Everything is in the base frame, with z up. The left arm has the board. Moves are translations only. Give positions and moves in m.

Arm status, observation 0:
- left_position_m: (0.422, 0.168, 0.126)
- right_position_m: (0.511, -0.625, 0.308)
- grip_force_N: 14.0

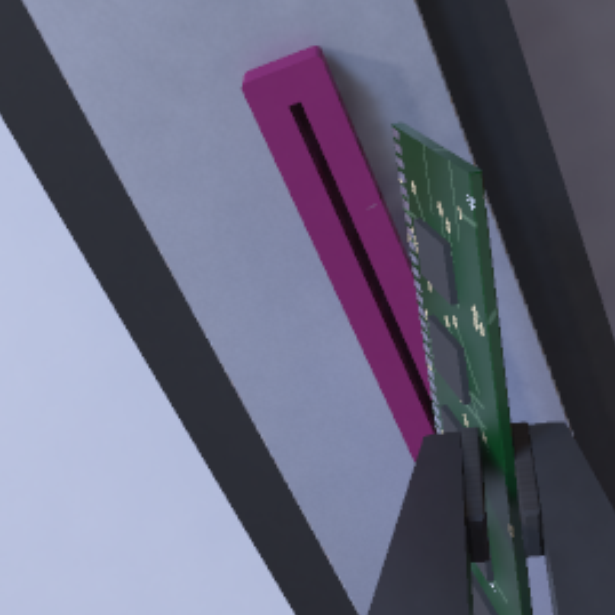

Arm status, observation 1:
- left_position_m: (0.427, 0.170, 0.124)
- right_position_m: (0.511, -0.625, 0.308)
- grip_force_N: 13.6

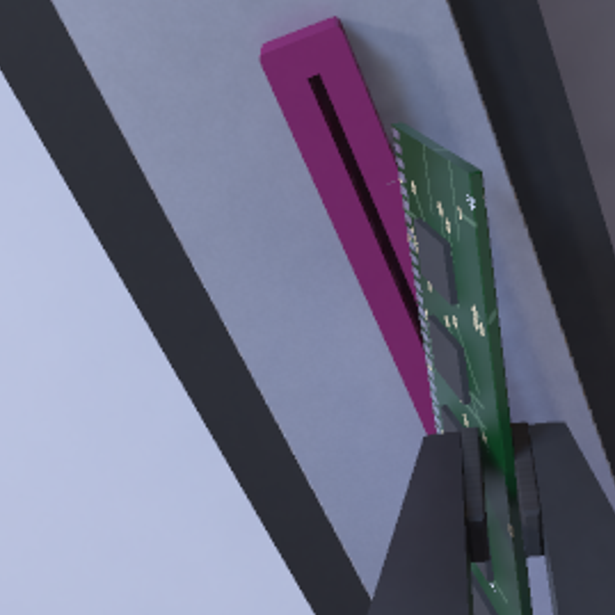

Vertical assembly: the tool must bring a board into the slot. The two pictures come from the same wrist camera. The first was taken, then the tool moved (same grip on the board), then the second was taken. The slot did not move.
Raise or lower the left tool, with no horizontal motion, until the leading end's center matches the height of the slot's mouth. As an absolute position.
(0.427, 0.170, 0.113)

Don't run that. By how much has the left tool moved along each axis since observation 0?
(0.005, 0.002, -0.002)
